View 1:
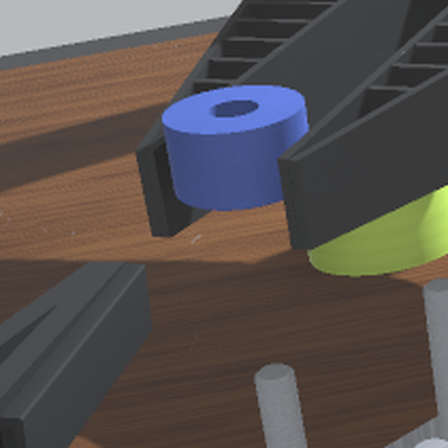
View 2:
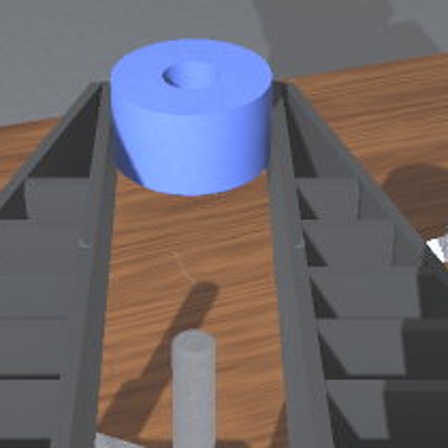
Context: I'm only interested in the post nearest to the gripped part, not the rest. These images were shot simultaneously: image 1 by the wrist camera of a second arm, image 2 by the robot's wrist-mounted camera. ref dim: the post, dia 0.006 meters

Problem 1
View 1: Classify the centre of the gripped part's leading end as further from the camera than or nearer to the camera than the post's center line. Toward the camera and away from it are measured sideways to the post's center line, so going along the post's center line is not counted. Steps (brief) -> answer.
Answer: View 1: leading end at [245, 183], post at [273, 371]
View 2: leading end at [192, 153], post at [193, 340]
Let g be the gap along the axis, d the offset away from view 1's camera, and s the offset to the right in view 1
s ≈ 0.7 mm
In view 1 it looks 26.8 mm out along the axis: 0.88 g + 0.48 d = 26.8
In view 2 it looks 23.0 mm out along the axis: 0.78 g - 0.52 d - 0.34 s = 23.0
Solving: g = 30.2 mm, d = 0.5 mm
Answer: Further
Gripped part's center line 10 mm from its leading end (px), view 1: [234, 116]
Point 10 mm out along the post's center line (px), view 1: [263, 312]
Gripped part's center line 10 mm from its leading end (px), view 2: [191, 83]
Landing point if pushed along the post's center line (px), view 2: [192, 345]
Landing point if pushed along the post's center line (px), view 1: [277, 368]
